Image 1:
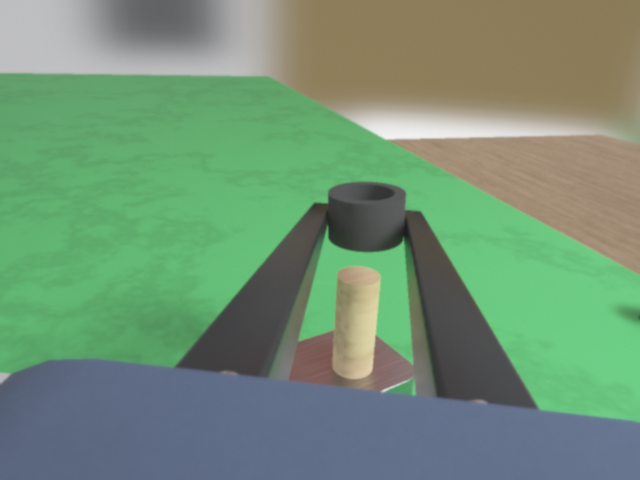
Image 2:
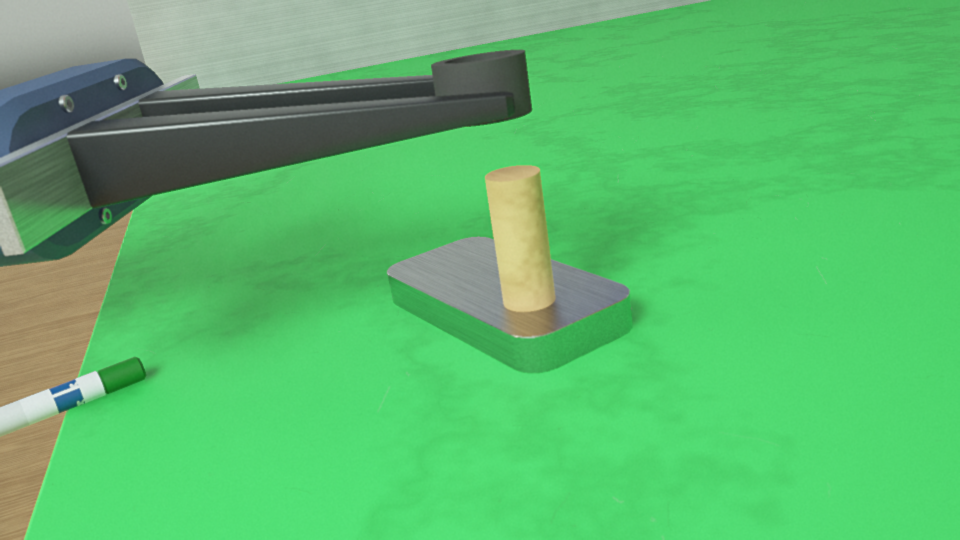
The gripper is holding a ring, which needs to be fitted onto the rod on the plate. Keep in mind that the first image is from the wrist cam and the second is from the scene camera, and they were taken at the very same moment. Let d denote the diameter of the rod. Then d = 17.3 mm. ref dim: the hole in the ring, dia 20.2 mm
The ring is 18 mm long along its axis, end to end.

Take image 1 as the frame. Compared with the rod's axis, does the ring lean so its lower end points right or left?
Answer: Right
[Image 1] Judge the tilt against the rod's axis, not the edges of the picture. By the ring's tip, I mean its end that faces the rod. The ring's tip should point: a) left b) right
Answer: a
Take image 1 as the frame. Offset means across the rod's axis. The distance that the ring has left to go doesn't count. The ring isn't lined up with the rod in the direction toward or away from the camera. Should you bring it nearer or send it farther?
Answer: Farther
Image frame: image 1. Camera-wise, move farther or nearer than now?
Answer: Farther
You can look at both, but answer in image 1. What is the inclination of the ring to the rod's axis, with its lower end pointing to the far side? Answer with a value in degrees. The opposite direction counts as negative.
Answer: 0.0
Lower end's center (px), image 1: (365, 237)
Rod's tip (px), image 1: (358, 275)
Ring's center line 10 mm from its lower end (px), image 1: (366, 212)
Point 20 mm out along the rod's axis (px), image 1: (361, 229)
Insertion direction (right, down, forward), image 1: [-0.03, 0.92, 0.38]
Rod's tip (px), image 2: (512, 173)
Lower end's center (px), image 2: (486, 117)
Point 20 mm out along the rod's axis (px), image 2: (503, 109)
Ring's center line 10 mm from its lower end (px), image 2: (481, 83)
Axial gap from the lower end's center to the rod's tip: 18.8 mm
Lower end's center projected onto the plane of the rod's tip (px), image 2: (494, 176)
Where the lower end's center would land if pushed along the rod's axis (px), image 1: (362, 282)
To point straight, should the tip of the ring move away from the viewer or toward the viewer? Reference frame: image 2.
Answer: away
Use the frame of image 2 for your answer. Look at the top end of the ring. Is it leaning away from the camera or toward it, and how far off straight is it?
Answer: Away from the camera, 2.3 degrees
